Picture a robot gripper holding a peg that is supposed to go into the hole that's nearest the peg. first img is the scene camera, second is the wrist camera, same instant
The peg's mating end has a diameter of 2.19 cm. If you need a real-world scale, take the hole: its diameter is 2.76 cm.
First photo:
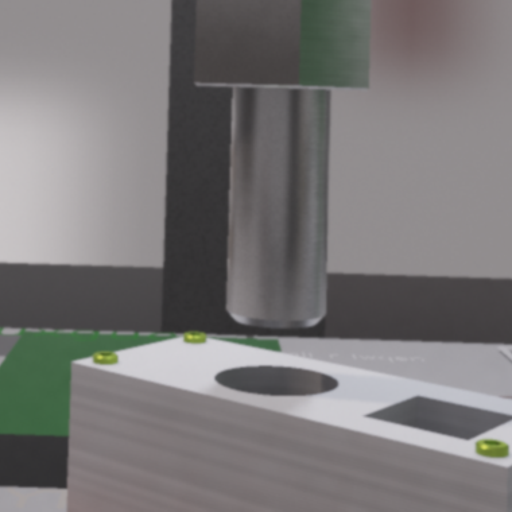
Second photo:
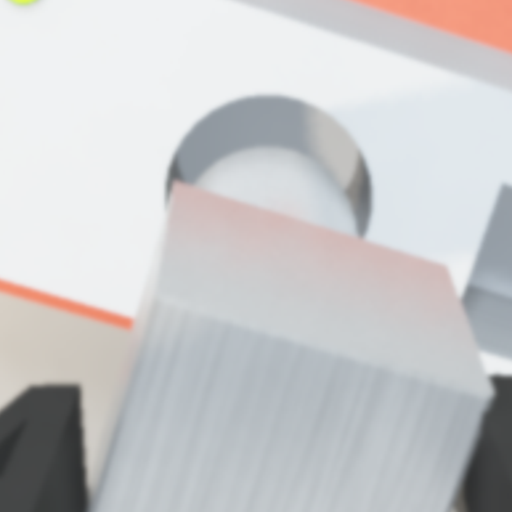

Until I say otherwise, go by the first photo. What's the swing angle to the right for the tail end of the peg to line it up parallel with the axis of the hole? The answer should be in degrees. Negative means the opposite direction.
0
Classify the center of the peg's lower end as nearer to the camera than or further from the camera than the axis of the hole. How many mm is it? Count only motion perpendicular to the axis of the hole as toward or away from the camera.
Nearer, 0.8 mm
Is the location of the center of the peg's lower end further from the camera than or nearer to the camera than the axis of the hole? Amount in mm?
Nearer, 0.8 mm
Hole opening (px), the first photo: (276, 380)
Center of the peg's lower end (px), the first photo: (275, 320)
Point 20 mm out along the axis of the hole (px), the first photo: (278, 288)
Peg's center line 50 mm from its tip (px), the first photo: (281, 93)
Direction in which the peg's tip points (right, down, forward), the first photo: [-0.03, 1.00, -0.05]
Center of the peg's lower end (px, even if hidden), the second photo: (267, 230)
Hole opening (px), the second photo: (268, 199)
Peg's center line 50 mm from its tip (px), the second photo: (270, 349)
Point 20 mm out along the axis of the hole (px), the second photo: (269, 236)
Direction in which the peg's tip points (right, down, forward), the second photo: [-0.06, -0.38, 0.92]
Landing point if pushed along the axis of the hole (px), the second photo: (267, 206)
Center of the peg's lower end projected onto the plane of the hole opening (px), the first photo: (274, 380)
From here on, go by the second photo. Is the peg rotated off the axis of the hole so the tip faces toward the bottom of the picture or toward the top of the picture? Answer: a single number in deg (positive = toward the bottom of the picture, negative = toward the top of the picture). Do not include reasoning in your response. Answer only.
0
